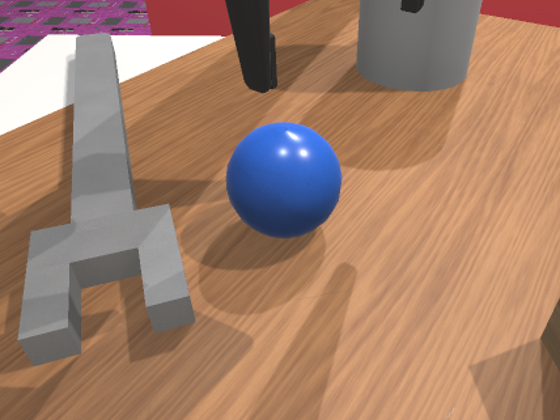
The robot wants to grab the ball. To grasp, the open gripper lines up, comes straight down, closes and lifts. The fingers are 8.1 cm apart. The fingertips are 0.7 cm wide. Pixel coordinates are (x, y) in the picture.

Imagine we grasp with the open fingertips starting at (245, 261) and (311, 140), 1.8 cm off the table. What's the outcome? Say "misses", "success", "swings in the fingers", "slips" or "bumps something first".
success
